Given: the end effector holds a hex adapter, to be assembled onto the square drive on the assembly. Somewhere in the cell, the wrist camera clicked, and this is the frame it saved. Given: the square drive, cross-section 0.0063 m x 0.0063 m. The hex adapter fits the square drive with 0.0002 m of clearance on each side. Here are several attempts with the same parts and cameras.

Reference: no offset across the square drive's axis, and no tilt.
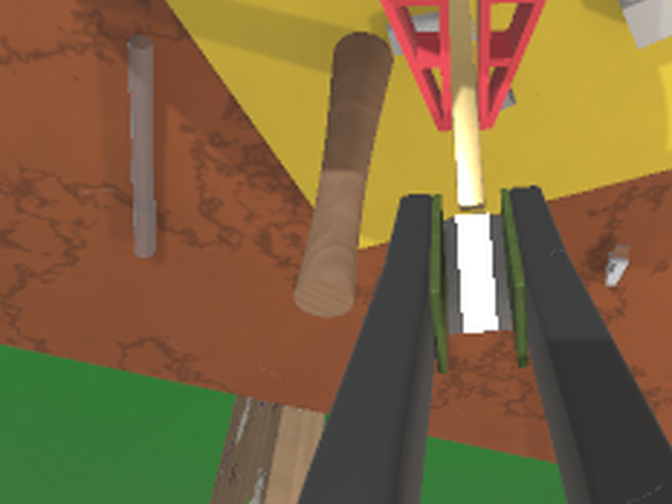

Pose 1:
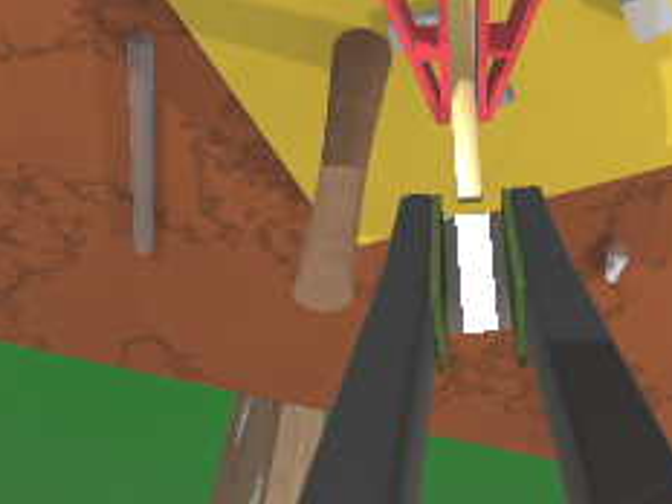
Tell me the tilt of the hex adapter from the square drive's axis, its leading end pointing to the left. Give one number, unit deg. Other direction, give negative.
0
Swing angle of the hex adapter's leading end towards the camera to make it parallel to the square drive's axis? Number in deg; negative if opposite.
0
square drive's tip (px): [470, 200]

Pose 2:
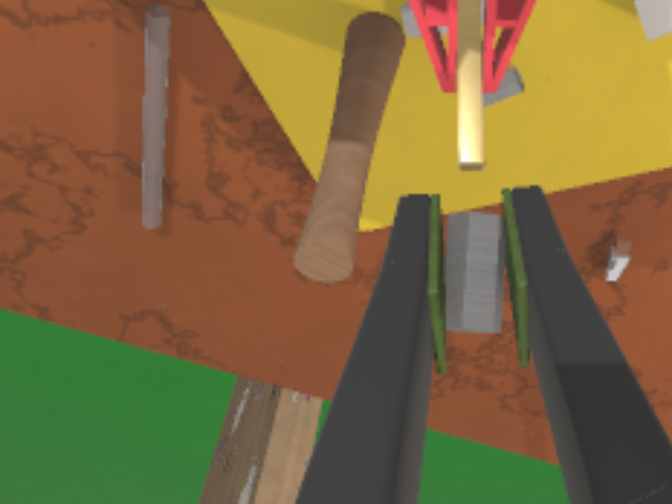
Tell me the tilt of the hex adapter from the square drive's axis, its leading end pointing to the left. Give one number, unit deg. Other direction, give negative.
-5
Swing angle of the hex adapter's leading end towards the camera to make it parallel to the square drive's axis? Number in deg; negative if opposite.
1
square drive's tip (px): [471, 168]

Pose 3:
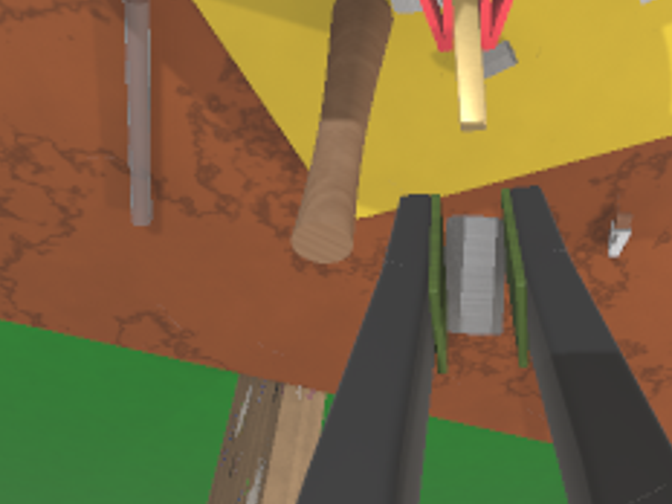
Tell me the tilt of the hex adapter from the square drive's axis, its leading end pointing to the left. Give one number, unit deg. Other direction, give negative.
-7
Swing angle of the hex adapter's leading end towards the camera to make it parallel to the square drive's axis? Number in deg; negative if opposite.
-5
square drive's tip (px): [473, 127]

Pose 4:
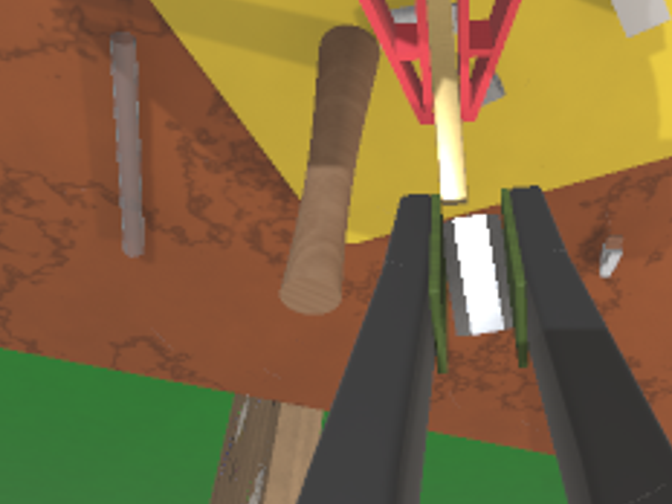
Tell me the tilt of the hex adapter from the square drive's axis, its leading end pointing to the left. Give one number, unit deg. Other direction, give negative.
4
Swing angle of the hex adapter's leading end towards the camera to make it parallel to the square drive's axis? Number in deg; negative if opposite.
-3
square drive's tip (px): [455, 203]

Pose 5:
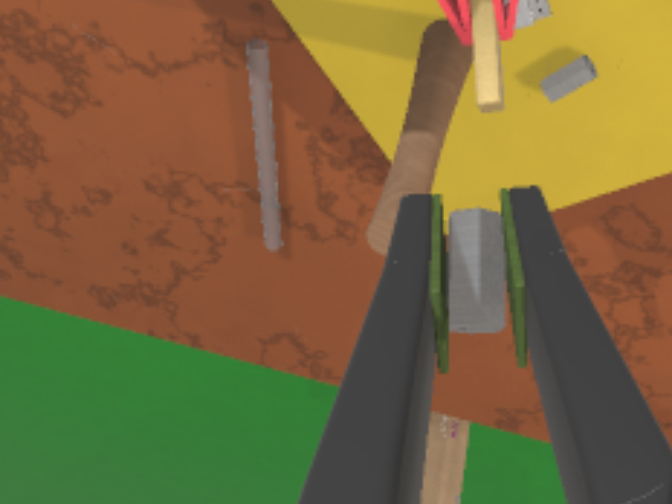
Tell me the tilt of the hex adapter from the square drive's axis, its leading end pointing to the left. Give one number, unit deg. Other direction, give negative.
-3
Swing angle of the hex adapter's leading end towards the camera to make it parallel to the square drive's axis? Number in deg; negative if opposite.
3
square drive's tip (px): [491, 108]

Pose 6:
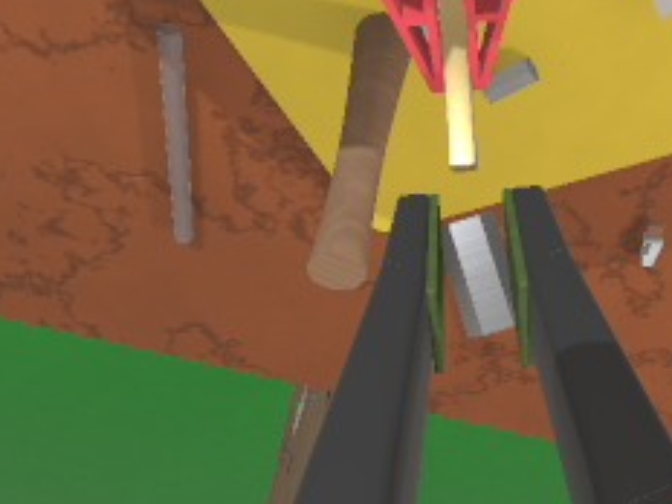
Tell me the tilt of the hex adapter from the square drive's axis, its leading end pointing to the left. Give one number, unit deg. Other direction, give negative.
13
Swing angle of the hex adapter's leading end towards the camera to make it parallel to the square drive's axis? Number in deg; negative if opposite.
-7
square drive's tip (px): [464, 169]
